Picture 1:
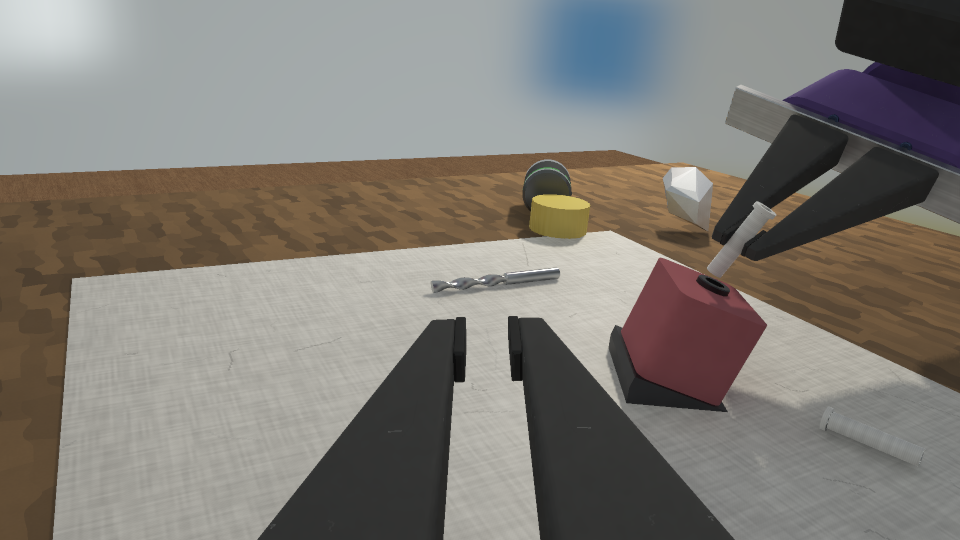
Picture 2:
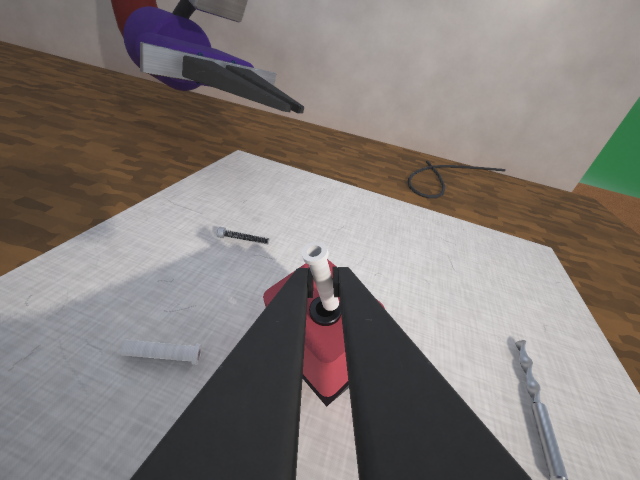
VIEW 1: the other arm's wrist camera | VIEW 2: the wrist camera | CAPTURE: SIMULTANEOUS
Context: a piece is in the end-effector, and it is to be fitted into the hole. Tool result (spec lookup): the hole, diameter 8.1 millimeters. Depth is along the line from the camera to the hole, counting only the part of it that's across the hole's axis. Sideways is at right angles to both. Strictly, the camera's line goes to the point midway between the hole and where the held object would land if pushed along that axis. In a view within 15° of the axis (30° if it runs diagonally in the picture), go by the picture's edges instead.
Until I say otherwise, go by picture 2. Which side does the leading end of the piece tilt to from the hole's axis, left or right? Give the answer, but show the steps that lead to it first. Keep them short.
Leading end at (330, 303)
30 mm back along its center line: (315, 254)
If it were straight, that would be at (331, 254)
The difference has a component of 15.9 px left
At about 2.95 px/mm, that's 15.9 / 2.95 = 5.4 mm
Its back end leans asin(5.4 / 30) = 10° that way, so its leading end points right
=> Right
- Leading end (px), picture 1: (713, 272)
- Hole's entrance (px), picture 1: (714, 282)
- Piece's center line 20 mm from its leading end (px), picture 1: (745, 233)
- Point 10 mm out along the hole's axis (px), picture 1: (726, 260)
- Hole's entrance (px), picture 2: (325, 308)
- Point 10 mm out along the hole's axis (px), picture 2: (325, 294)
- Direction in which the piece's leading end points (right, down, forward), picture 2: [0.20, 0.69, 0.70]
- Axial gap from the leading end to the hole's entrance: 3.4 mm
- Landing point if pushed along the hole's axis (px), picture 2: (330, 308)
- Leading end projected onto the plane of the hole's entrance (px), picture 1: (709, 279)
